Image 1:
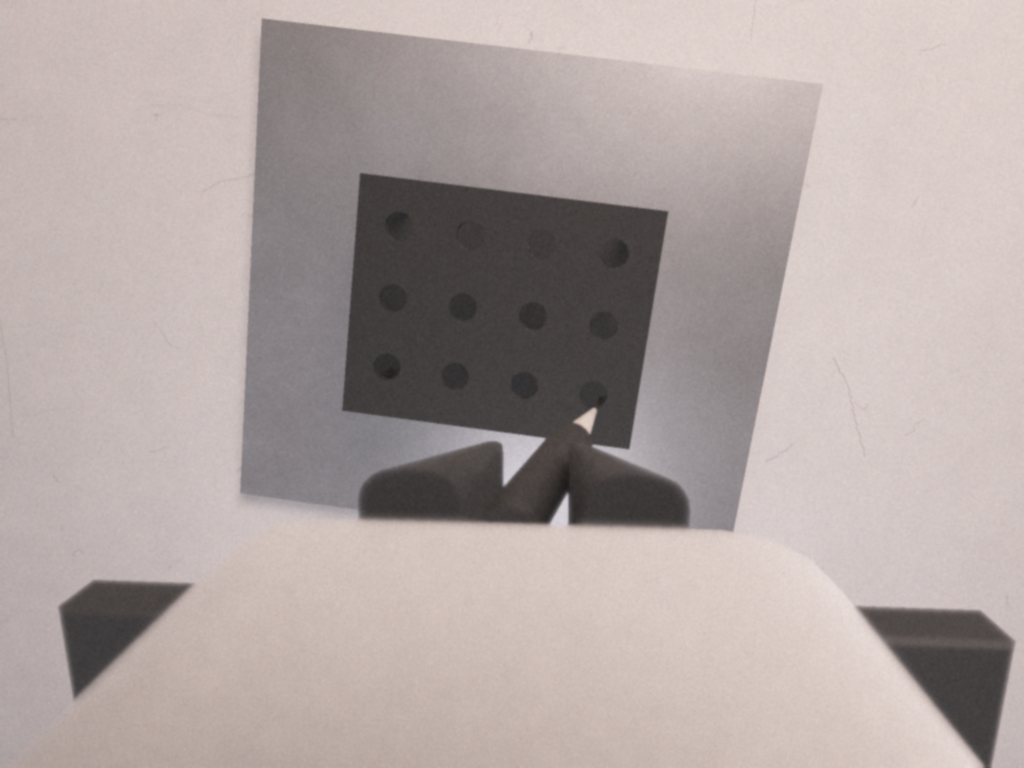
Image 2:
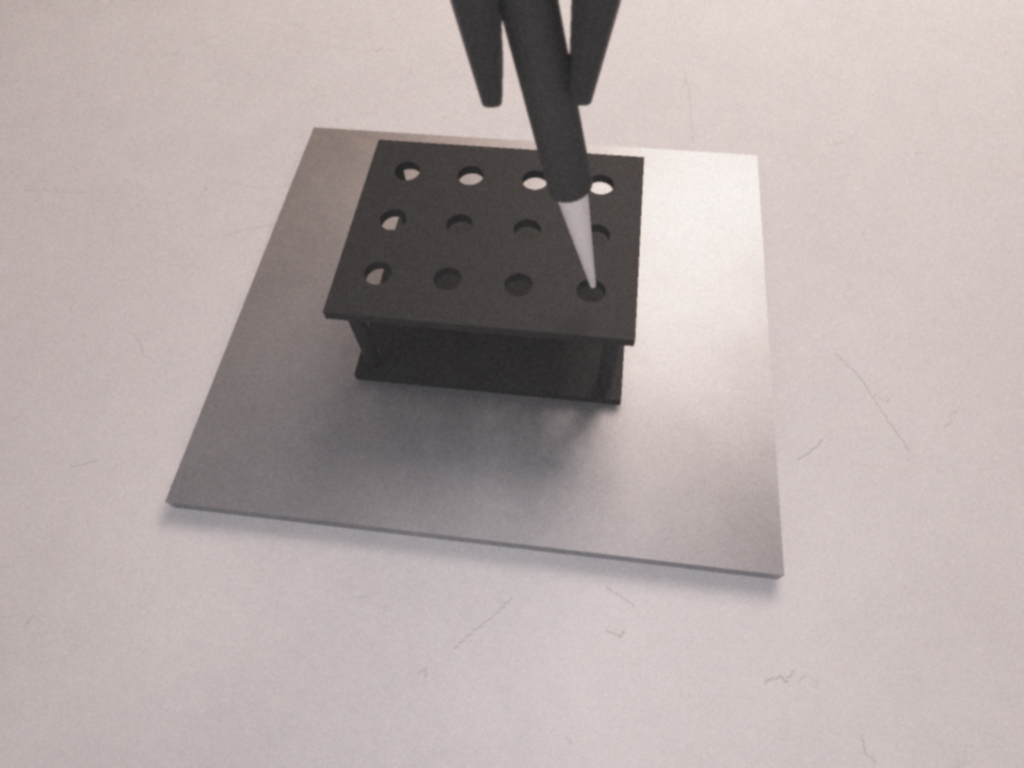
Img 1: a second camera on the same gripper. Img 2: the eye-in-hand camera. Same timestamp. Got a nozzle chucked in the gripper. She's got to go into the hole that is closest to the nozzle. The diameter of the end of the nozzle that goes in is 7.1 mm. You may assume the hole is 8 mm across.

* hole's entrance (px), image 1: (593, 394)
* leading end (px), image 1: (594, 410)
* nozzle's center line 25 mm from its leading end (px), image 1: (578, 432)
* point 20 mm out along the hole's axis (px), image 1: (597, 410)
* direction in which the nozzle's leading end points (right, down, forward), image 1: [0.26, -0.16, 0.95]
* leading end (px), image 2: (593, 285)
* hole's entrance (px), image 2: (591, 290)
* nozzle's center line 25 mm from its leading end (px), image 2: (578, 219)
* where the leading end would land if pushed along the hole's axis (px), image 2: (591, 300)
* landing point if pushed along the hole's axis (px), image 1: (592, 405)
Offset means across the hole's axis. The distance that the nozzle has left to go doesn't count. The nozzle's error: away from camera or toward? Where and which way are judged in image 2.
Toward the camera.
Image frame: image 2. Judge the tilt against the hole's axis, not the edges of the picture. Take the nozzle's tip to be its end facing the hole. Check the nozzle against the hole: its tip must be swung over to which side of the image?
Left
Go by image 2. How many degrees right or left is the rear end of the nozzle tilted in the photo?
12° left.
